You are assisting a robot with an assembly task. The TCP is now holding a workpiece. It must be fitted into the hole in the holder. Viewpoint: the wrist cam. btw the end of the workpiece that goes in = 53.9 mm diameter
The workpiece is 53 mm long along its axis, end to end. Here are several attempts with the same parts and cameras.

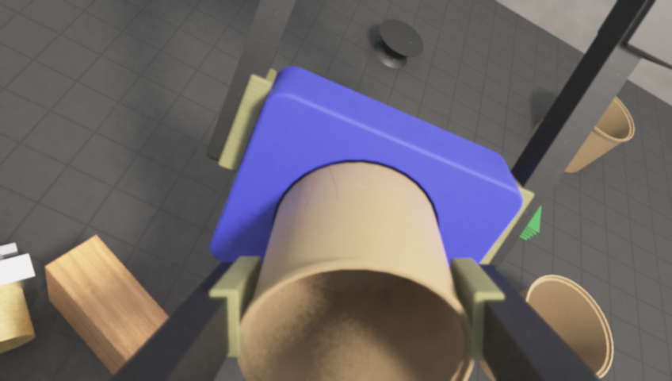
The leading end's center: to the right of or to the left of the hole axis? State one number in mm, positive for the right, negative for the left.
0.0
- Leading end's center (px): (355, 233)

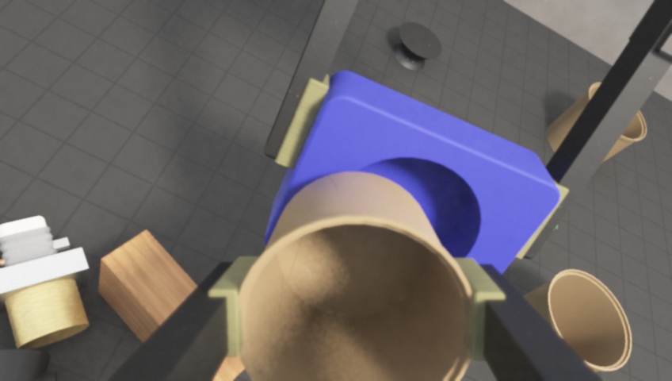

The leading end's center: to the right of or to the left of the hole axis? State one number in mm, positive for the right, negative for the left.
-17.6
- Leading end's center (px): (352, 248)
